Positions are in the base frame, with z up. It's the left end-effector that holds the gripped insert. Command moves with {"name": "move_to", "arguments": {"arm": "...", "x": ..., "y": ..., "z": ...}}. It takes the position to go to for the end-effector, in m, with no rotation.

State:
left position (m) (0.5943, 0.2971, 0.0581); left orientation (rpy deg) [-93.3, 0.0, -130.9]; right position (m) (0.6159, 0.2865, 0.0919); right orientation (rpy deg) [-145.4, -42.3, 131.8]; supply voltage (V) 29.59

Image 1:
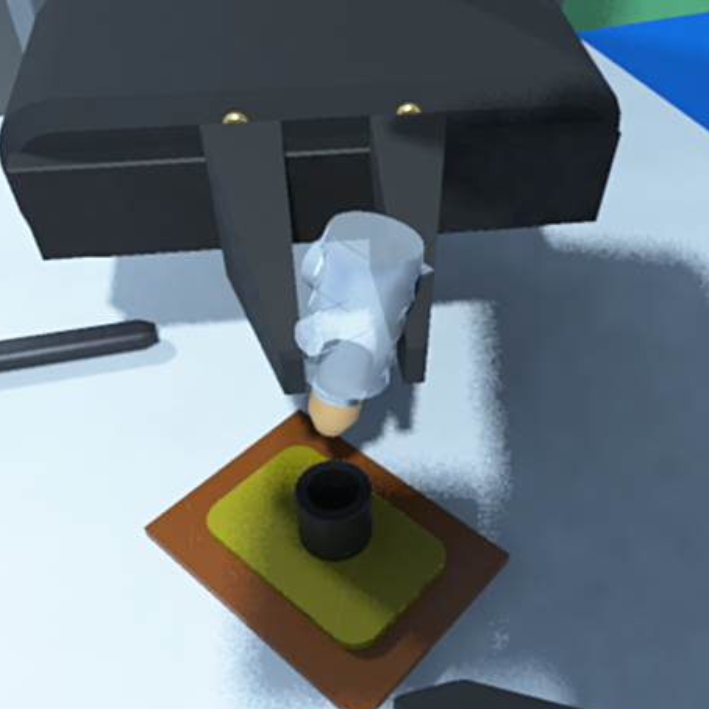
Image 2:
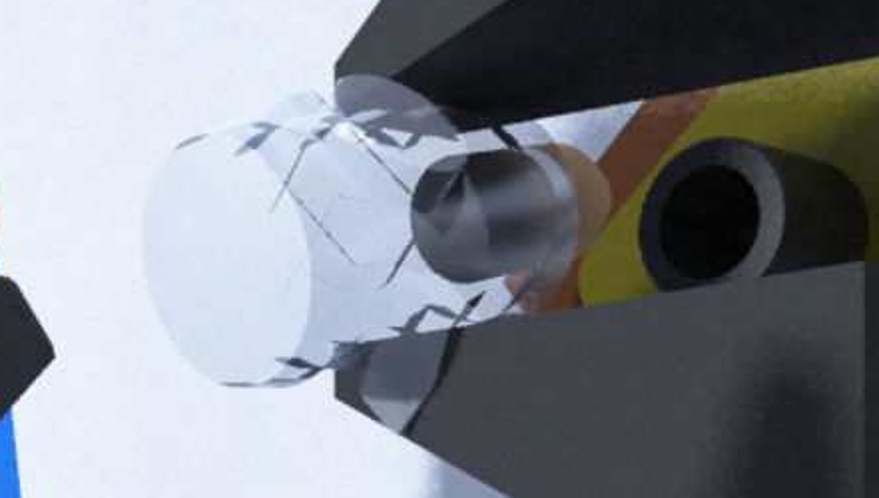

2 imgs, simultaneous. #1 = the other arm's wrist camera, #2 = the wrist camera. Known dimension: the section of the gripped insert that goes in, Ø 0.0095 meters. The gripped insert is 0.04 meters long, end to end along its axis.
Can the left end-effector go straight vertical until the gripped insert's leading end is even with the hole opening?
{"name": "move_to", "arguments": {"arm": "left", "x": 0.5943, "y": 0.2971, "z": 0.0391}}
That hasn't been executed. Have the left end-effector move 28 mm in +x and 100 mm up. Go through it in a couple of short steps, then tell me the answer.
Now at (0.5943, 0.2971, 0.0581)
Move by (0.0280, 0.0000, 0.1000)
x: 0.5943 + 0.0280 = 0.6223
y: 0.2971 + 0.0000 = 0.2971
z: 0.0581 + 0.1000 = 0.1581
=> {"name": "move_to", "arguments": {"arm": "left", "x": 0.6223, "y": 0.2971, "z": 0.1581}}
